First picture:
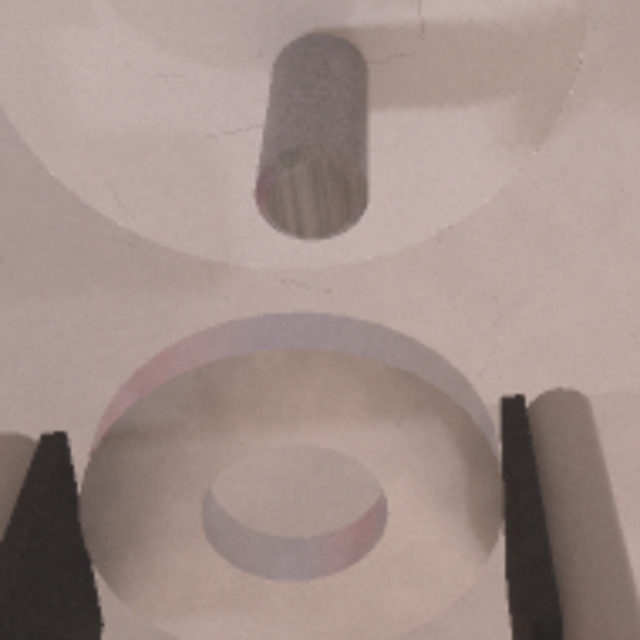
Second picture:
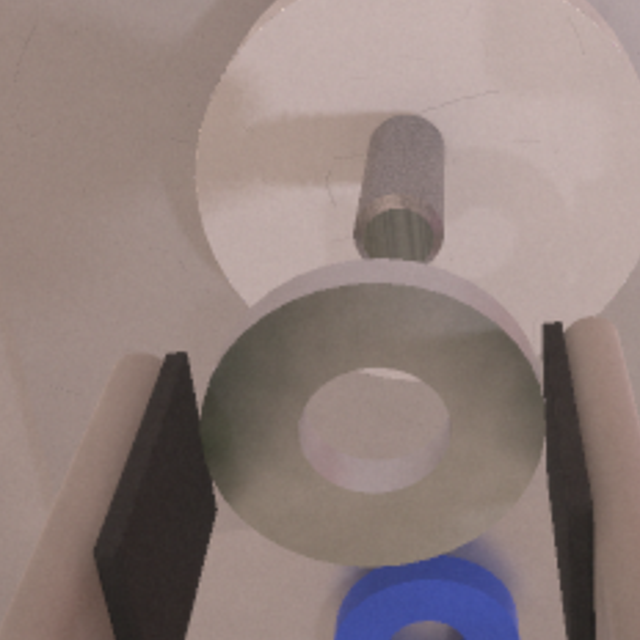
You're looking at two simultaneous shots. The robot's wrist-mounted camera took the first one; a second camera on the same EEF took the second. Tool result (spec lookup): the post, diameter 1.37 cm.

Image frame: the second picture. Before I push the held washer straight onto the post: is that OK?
Not yet. Move the held washer 3 mm farther from the camera. Then guide it straight on.
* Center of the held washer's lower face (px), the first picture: (298, 472)
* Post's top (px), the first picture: (311, 201)
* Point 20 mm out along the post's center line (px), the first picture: (304, 311)
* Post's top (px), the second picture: (398, 239)
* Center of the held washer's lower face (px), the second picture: (378, 401)
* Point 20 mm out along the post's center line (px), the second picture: (390, 319)
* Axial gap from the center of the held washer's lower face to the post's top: 39 mm
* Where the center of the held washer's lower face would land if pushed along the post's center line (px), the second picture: (396, 223)
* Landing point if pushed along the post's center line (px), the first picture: (314, 220)
